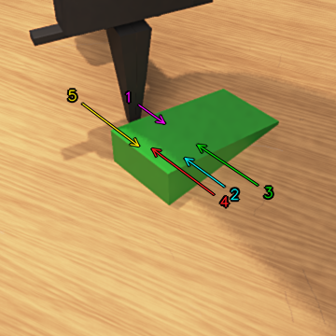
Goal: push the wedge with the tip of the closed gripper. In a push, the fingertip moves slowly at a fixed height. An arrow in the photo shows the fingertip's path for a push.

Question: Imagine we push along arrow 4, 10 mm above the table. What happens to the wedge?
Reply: It slides, and turns clockwise by about 30° (seen from above).
